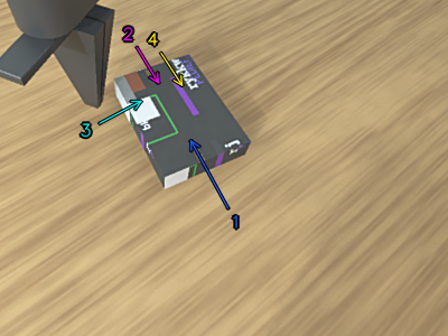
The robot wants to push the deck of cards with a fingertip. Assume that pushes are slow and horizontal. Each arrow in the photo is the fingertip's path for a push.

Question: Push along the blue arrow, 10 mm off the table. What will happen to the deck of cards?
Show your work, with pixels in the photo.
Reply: The push goes from (228, 208) to (191, 140).
In the photo, it goes mostly up.
The center of mass is at (177, 115).
The push's line passes through the center of mass.
Pushing up, through the center of mass, slides it with almost no turn.
Answer: It slides along with almost no turn.
